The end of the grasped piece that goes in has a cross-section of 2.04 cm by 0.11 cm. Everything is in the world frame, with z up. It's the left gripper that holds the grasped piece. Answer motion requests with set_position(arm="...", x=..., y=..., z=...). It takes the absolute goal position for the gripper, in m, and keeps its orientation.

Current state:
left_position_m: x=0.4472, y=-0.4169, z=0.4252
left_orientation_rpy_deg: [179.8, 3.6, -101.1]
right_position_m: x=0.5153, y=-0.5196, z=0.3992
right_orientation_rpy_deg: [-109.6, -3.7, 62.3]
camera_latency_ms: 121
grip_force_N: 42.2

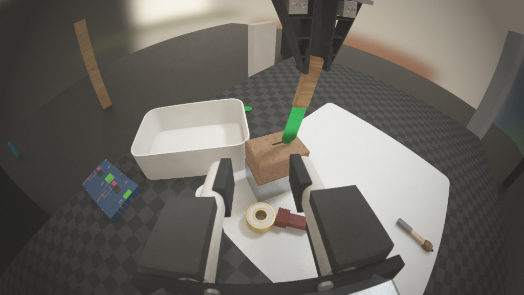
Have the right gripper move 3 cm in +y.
set_position(arm="right", x=0.5153, y=-0.4896, z=0.3992)
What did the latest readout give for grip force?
42.2 N
